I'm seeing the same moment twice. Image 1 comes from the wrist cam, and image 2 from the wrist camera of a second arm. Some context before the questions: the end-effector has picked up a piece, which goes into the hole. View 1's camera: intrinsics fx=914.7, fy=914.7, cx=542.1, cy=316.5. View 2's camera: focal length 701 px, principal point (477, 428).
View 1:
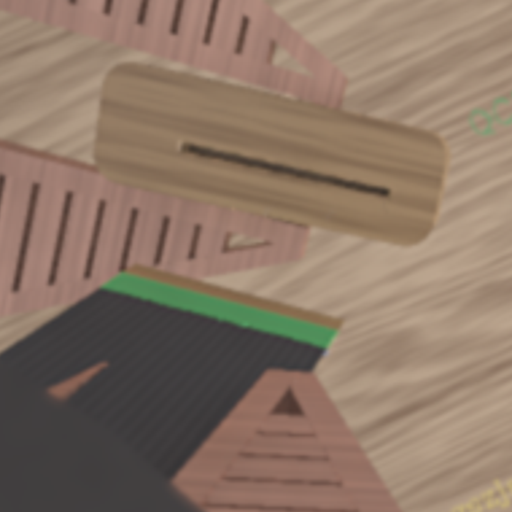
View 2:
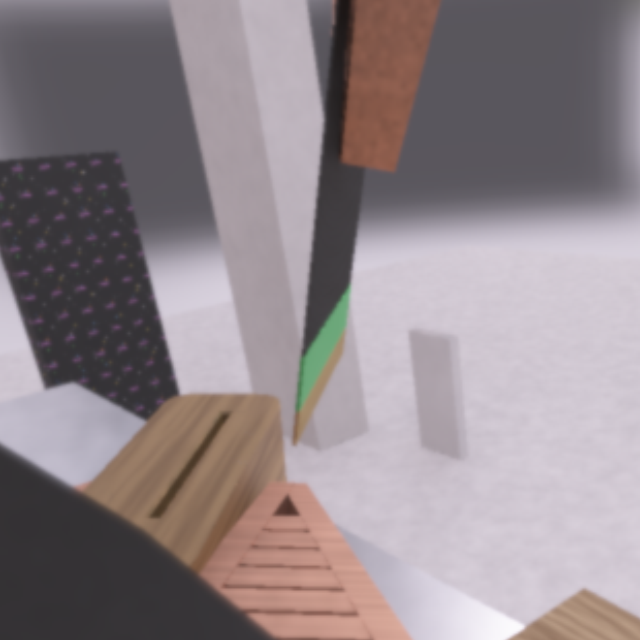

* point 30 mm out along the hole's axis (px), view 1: (226, 180)
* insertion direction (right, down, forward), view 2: [-0.03, 0.91, 0.41]

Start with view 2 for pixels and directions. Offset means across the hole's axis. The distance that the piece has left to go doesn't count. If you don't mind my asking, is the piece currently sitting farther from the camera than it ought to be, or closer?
closer
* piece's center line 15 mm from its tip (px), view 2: (334, 271)
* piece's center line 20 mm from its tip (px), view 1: (183, 348)
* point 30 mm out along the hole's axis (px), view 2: (159, 210)
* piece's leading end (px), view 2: (321, 392)
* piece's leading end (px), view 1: (241, 293)
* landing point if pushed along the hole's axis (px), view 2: (325, 460)

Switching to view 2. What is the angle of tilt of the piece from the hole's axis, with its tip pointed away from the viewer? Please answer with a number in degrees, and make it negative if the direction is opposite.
5
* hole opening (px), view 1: (285, 170)
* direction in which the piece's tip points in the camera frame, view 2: [-0.20, 0.88, 0.43]
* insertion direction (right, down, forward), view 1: [-0.06, -0.19, 0.98]
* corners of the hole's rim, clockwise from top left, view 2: (221, 411), (230, 411), (159, 516), (147, 516)
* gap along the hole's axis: 9.3 mm

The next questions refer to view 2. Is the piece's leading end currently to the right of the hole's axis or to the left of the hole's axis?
right

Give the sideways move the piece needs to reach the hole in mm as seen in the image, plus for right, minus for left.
-15.6 mm

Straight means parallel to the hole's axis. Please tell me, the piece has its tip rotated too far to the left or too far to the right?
Too far to the left.
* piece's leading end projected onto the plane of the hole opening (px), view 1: (258, 282)
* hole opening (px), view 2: (195, 456)

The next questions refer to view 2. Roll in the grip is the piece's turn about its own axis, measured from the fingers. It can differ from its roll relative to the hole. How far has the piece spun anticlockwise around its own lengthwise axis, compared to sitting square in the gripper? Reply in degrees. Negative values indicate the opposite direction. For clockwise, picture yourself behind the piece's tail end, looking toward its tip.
-13

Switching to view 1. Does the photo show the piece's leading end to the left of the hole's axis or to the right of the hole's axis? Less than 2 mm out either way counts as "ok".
left

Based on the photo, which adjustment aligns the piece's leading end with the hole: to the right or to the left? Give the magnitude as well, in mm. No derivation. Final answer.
4.7 mm right
